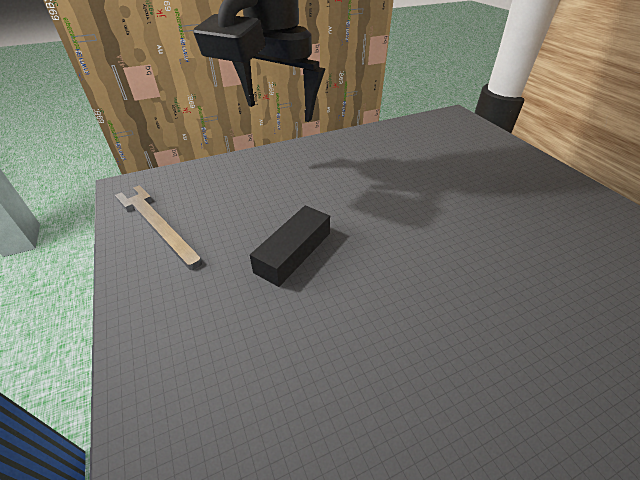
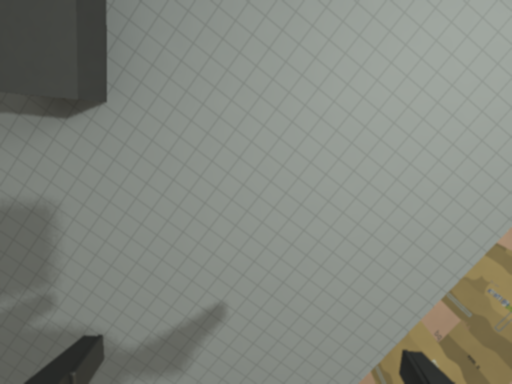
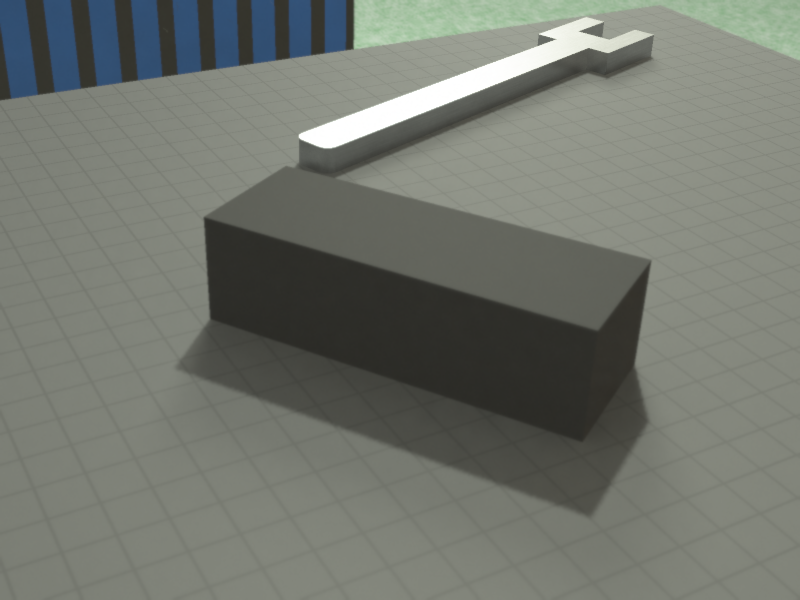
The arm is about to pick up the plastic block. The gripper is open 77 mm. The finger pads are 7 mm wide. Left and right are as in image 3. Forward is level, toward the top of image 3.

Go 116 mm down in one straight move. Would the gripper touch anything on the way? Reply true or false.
true
